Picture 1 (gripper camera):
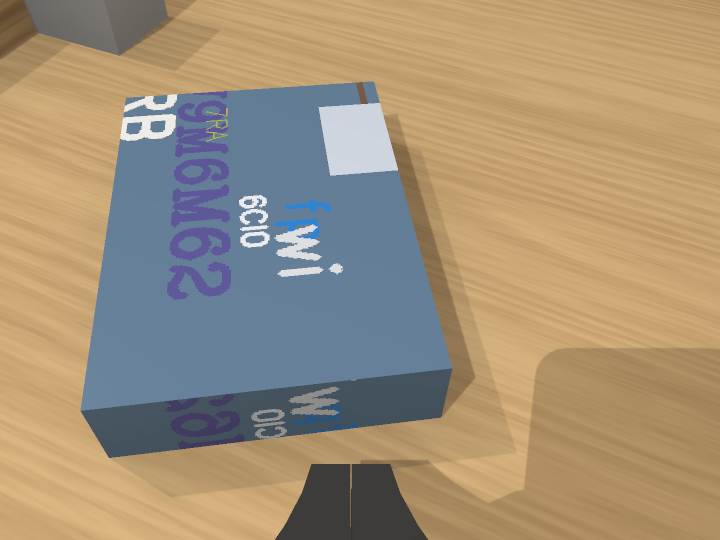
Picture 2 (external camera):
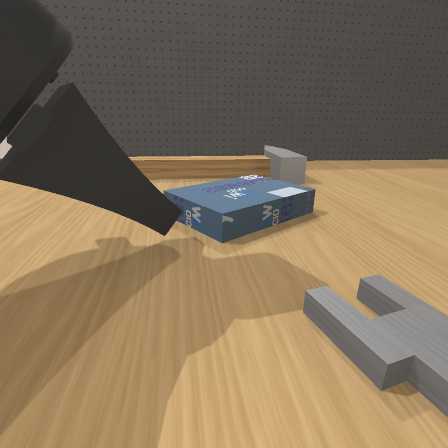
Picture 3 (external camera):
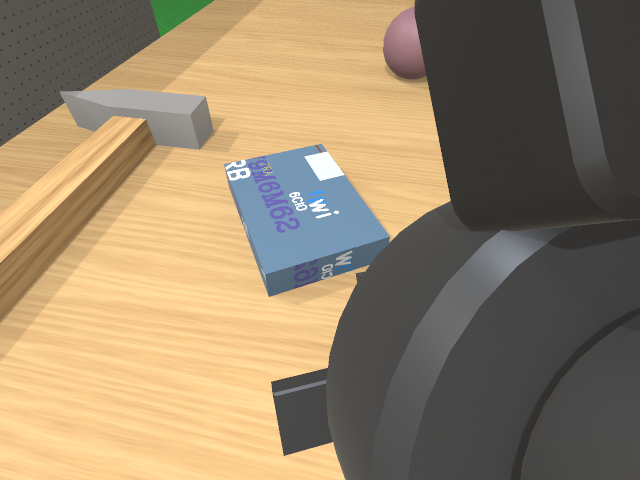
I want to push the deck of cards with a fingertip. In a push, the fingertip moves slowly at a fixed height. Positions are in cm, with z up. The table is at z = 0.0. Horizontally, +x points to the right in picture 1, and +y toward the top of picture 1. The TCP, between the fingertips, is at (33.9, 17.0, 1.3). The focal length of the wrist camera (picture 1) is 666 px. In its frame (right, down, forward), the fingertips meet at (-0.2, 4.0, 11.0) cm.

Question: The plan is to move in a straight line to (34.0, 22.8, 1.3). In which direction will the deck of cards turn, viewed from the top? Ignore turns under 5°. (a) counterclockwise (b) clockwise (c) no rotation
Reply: a

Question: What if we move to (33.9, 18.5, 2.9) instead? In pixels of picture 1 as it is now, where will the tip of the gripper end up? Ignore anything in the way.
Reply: (352, 382)

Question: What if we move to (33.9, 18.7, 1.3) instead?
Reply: (351, 418)

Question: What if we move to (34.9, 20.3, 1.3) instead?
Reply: (403, 343)
